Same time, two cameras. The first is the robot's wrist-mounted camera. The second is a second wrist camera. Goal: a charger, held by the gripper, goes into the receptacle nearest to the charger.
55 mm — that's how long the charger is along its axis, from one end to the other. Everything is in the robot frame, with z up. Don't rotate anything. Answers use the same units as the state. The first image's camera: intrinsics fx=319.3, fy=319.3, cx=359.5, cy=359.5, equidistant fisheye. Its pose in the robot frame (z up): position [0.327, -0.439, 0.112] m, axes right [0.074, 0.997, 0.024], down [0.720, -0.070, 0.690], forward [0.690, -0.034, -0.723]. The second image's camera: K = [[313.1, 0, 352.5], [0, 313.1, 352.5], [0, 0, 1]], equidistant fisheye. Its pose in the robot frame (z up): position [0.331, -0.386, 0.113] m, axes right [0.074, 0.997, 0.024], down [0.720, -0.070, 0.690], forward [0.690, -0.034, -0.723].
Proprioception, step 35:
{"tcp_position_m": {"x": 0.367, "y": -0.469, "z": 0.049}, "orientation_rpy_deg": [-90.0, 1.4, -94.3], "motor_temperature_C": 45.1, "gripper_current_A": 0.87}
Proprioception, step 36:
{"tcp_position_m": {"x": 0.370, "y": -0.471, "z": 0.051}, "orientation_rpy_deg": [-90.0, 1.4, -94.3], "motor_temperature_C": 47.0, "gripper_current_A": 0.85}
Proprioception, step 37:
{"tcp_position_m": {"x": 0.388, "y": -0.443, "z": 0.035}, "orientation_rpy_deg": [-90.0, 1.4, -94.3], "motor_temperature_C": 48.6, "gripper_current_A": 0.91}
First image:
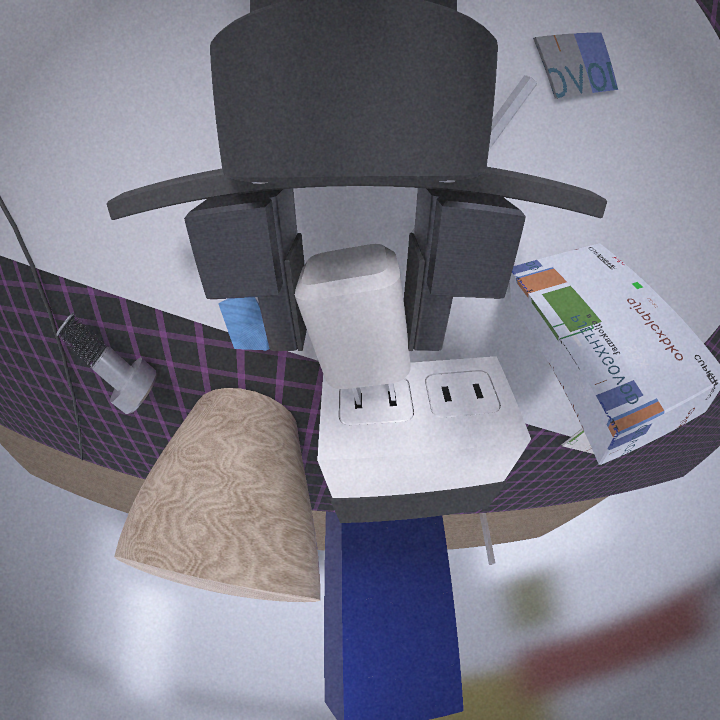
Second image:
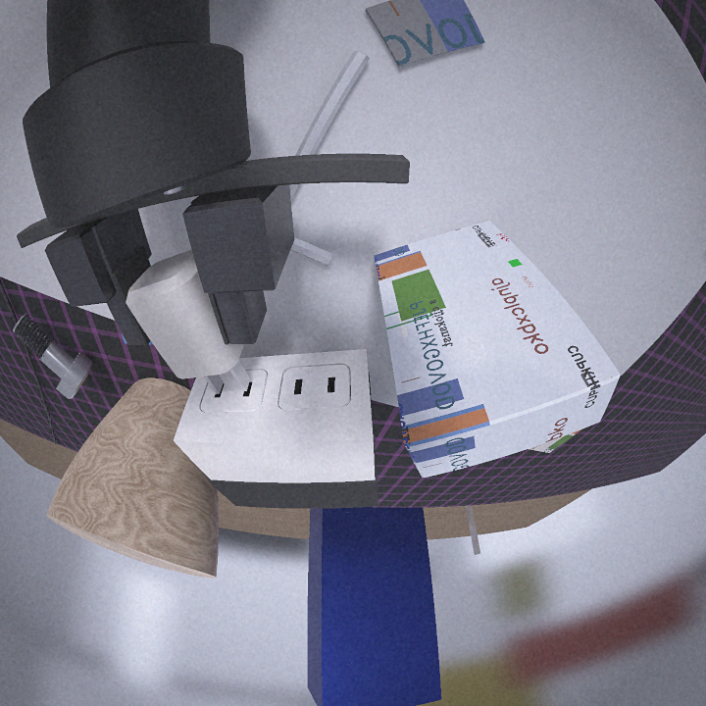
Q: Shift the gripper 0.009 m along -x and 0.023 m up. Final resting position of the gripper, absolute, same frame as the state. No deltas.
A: {"x": 0.379, "y": -0.443, "z": 0.058}
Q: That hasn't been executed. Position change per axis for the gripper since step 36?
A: {"x": 0.018, "y": 0.028, "z": -0.016}
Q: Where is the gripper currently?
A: {"x": 0.388, "y": -0.443, "z": 0.035}
